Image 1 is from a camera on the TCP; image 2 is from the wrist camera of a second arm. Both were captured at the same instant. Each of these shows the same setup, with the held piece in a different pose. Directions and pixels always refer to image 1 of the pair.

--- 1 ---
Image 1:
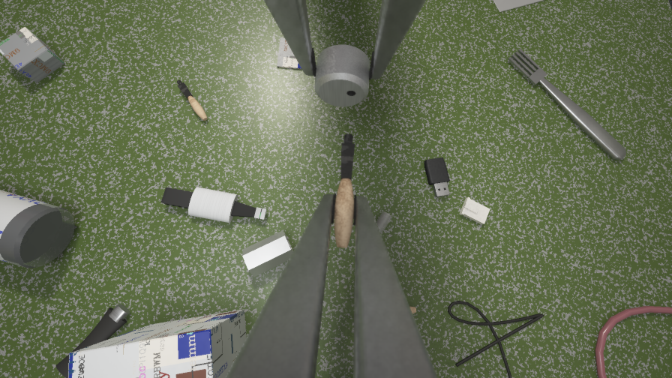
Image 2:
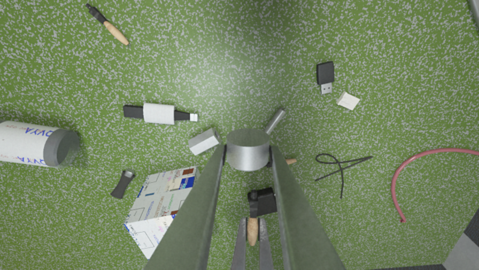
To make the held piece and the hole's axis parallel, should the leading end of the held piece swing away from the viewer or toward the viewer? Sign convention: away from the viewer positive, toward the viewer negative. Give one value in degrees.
0
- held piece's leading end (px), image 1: [348, 135]
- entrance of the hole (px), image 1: [351, 93]
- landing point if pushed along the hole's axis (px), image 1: [351, 93]
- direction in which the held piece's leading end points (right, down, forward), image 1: [0.06, -0.95, 0.32]
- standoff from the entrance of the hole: 20.7 mm

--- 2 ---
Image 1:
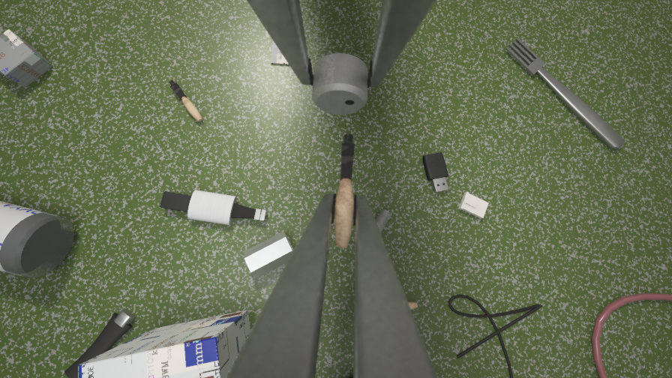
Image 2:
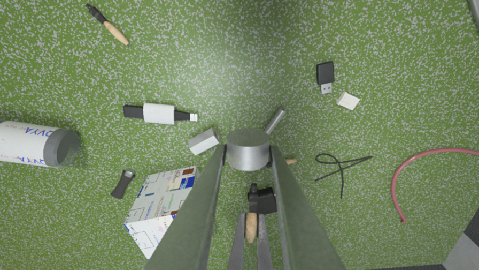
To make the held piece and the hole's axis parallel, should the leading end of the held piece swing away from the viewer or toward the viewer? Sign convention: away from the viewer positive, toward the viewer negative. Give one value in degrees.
-3
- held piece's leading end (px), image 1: [348, 135]
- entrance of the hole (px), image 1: [349, 102]
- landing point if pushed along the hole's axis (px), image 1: [349, 102]
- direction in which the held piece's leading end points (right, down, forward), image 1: [0.06, -0.95, 0.32]
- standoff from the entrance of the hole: 15.6 mm

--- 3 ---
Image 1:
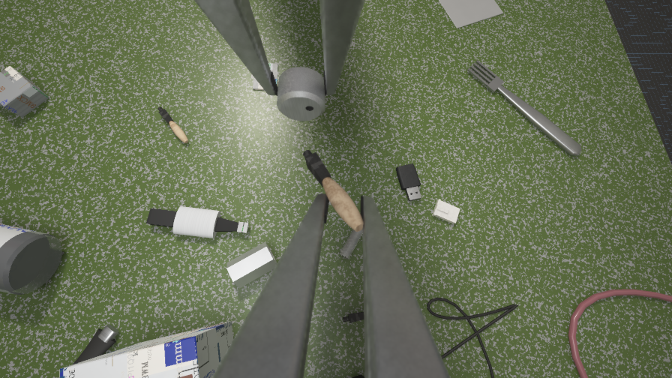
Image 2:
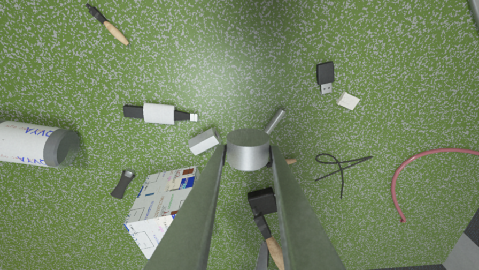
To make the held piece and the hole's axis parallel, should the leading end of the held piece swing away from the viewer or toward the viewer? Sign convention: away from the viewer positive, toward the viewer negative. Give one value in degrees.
-25
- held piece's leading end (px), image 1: [306, 153]
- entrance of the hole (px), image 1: [309, 108]
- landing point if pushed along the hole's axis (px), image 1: [308, 100]
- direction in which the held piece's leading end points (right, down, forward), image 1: [-0.47, -0.64, 0.61]
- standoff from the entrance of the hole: 28.0 mm

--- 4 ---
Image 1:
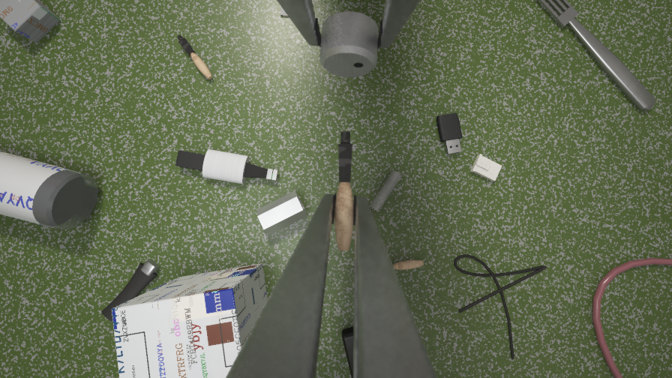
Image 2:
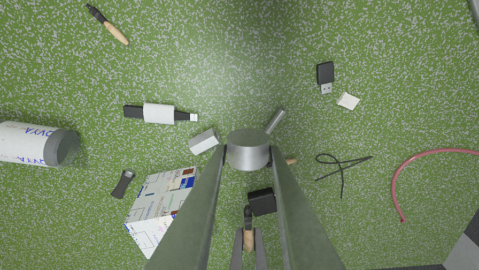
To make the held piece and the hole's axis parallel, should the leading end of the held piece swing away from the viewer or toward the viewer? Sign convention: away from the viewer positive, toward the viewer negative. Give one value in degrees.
7
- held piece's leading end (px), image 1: [345, 132]
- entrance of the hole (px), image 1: [358, 65]
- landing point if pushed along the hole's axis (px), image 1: [349, 60]
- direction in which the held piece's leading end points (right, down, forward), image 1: [0.02, -1.00, 0.01]
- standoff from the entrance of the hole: 30.1 mm

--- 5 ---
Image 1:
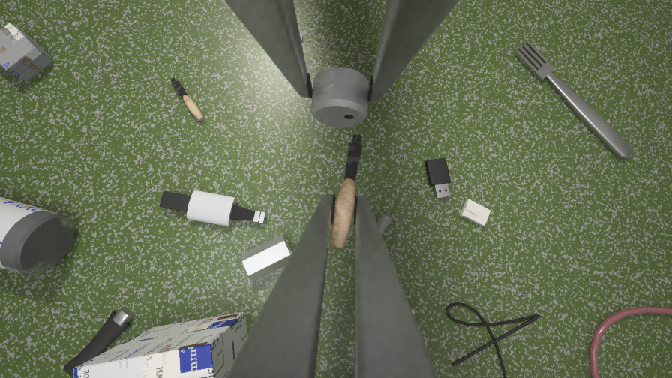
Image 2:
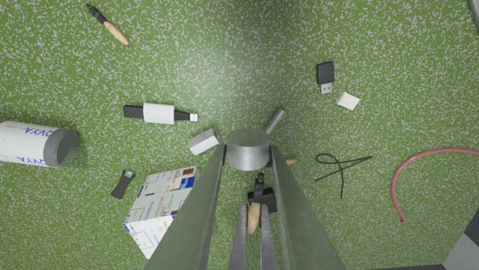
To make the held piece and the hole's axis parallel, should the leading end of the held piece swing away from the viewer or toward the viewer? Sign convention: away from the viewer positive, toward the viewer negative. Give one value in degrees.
-3
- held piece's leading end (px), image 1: [357, 136]
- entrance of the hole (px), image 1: [349, 117]
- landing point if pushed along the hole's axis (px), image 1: [358, 118]
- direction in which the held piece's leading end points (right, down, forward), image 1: [0.18, -0.94, 0.29]
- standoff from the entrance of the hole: 8.2 mm

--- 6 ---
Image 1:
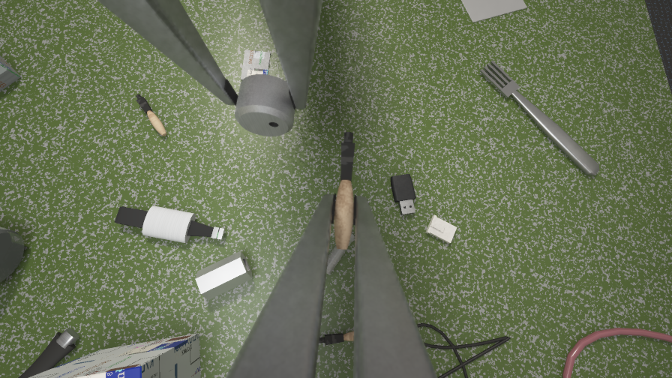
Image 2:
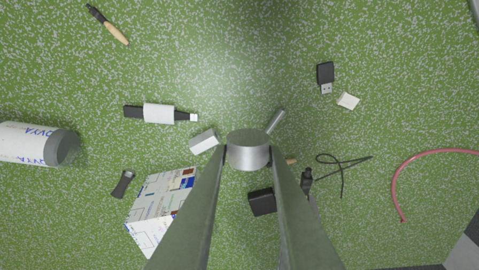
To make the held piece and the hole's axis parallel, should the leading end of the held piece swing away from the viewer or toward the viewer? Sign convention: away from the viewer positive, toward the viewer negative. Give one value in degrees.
9
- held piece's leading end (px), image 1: [348, 133]
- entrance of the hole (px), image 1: [273, 124]
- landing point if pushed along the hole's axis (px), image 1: [349, 127]
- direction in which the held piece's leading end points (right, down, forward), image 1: [0.06, -0.98, 0.17]
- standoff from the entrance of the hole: 2.8 mm
